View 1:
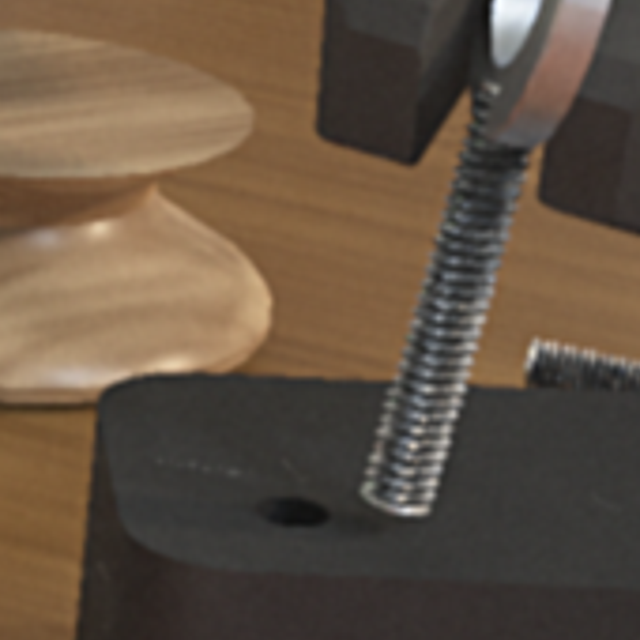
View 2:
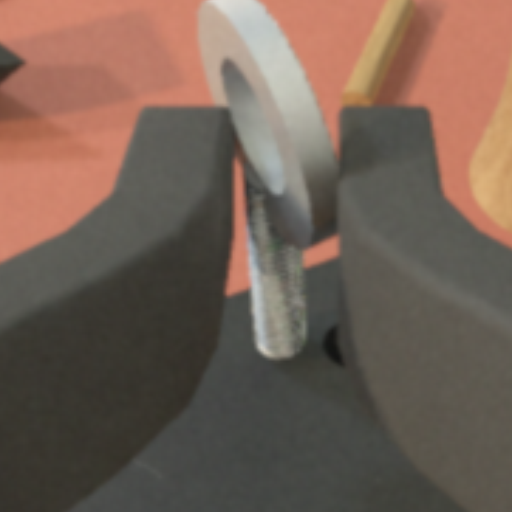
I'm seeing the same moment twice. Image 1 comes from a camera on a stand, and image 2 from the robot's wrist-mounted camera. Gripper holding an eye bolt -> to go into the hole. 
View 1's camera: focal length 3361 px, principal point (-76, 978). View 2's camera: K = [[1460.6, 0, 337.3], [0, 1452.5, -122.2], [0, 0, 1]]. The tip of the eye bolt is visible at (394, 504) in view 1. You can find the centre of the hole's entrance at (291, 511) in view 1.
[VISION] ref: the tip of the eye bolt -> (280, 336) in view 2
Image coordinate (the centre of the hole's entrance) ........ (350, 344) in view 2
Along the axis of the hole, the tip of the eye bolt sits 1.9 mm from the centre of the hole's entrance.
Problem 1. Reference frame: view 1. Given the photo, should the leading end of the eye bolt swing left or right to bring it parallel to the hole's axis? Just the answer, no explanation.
right
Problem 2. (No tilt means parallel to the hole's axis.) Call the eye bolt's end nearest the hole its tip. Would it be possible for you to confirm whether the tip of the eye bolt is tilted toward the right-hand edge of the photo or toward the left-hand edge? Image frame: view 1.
It is tilted toward the left-hand edge.
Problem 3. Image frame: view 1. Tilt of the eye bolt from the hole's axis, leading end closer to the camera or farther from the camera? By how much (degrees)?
closer, 8°
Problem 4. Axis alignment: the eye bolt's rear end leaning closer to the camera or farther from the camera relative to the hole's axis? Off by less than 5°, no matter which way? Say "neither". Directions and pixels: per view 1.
farther
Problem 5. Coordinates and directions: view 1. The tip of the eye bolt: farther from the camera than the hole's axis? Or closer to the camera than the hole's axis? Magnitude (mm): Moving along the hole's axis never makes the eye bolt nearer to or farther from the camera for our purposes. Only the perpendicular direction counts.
closer, 1.2 mm
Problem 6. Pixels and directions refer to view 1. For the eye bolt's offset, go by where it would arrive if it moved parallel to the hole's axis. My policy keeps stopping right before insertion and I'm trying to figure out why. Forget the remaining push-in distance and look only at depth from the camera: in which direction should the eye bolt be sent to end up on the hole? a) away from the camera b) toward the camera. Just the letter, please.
a
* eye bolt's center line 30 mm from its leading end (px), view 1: (520, 68)
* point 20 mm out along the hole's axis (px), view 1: (328, 233)
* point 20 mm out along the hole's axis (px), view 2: (370, 206)
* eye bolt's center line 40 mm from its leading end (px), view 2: (266, 86)
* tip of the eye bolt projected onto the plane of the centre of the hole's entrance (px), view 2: (279, 348)
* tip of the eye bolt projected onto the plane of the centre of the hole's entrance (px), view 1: (390, 530)
